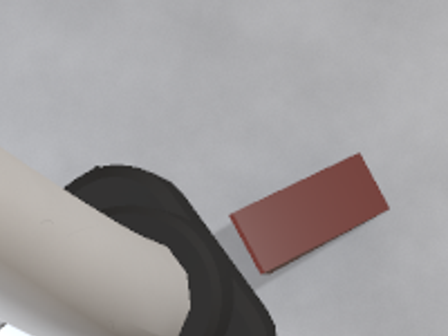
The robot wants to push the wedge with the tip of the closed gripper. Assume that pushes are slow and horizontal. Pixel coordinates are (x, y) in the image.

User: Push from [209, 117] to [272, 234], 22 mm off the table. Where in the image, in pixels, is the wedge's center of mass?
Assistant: [294, 222]

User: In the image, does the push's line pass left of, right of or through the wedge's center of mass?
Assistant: Left of it

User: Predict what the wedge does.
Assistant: It slides, and turns counterclockwise by about 35° (seen from above).
